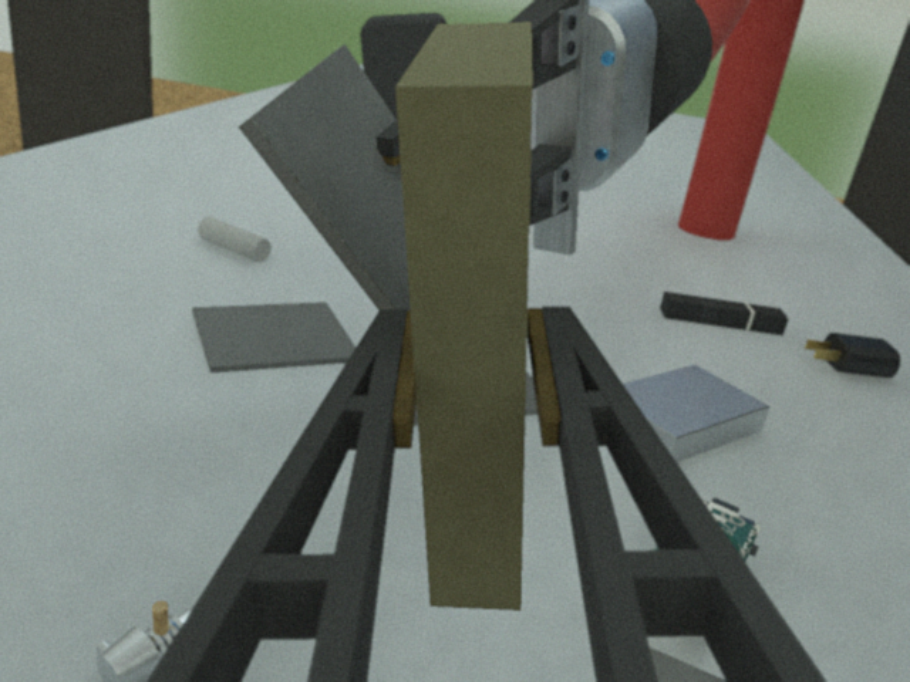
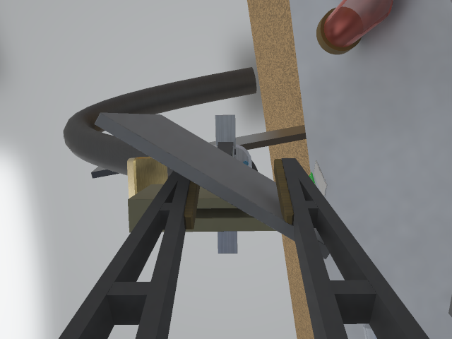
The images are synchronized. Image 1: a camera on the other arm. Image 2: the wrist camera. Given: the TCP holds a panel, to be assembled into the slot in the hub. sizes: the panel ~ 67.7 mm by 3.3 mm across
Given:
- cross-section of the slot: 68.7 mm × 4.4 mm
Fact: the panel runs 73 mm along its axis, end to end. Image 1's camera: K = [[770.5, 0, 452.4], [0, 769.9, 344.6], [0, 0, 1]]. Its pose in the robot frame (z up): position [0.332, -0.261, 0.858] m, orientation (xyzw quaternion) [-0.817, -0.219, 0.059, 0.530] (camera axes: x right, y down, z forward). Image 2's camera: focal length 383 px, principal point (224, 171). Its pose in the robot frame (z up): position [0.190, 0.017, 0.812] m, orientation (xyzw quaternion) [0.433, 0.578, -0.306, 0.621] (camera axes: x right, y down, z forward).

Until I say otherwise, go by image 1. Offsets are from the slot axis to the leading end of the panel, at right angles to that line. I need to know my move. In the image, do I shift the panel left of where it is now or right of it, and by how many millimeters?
Right of it, 24 mm
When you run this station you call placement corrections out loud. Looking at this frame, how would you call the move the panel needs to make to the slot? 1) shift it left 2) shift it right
2
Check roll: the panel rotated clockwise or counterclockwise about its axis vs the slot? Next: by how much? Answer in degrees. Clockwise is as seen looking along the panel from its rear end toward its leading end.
32° clockwise
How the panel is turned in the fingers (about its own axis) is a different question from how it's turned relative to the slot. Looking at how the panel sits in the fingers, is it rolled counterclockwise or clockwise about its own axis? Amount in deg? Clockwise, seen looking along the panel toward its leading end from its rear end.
32° clockwise
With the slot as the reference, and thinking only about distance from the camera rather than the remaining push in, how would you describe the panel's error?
Further from the camera than the target
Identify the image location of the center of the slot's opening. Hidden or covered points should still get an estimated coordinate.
(482, 269)
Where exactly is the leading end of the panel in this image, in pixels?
(355, 268)
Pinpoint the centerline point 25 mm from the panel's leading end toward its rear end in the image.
(379, 220)
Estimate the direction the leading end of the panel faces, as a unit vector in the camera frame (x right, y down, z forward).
[-0.11, 0.51, -0.85]
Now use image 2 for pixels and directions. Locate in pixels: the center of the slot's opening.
(226, 213)
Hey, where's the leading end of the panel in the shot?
(225, 157)
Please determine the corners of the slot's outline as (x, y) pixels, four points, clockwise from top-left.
(150, 209), (303, 207), (303, 217), (151, 218)
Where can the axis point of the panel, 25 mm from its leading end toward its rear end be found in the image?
(223, 164)
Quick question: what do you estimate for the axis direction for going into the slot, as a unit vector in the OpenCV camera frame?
[0.03, -0.11, 0.99]
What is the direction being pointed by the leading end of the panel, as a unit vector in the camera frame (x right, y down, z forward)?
[0.04, -0.14, 0.99]
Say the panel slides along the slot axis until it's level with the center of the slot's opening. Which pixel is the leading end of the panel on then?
(226, 157)
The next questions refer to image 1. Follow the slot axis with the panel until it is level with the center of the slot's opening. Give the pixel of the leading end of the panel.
(354, 269)
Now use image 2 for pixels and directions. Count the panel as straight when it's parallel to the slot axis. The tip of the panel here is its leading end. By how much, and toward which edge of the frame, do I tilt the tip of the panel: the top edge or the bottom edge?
2° toward the bottom edge
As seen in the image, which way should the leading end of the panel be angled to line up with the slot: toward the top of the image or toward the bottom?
bottom
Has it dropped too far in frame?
No
